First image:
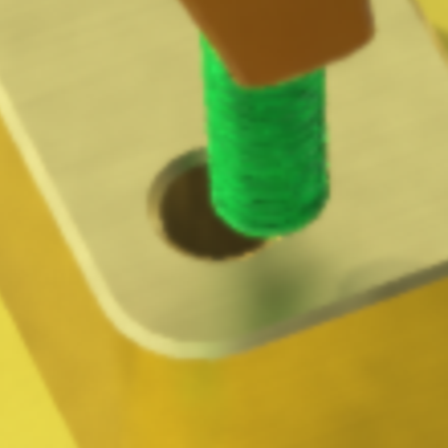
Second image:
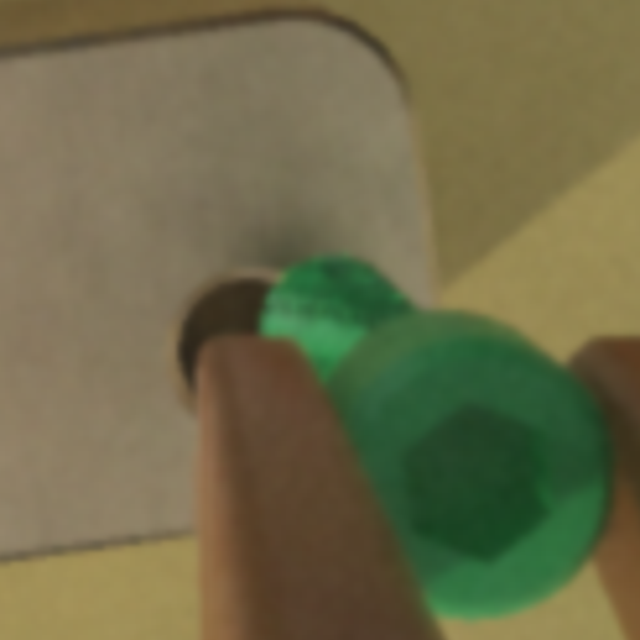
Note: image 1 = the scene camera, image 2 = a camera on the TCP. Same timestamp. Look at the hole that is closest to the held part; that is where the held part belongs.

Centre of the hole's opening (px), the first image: x=219, y=203
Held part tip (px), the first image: x=270, y=192
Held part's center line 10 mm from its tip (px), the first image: x=265, y=99
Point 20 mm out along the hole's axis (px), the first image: x=205, y=13
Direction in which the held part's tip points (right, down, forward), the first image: [-0.01, 0.53, 0.85]
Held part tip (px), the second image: x=331, y=323
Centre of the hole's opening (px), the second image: x=250, y=352
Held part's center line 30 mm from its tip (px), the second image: x=450, y=451
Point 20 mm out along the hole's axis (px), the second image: x=304, y=434
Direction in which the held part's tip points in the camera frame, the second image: [-0.02, -0.04, 1.00]
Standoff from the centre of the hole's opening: 5.0 mm
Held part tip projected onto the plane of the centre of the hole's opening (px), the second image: x=317, y=306
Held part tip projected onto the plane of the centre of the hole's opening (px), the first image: x=273, y=237

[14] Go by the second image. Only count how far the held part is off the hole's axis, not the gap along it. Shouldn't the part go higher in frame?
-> No

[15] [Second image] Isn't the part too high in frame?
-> Yes

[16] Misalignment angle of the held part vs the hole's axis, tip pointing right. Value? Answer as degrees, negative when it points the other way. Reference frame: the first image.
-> 0
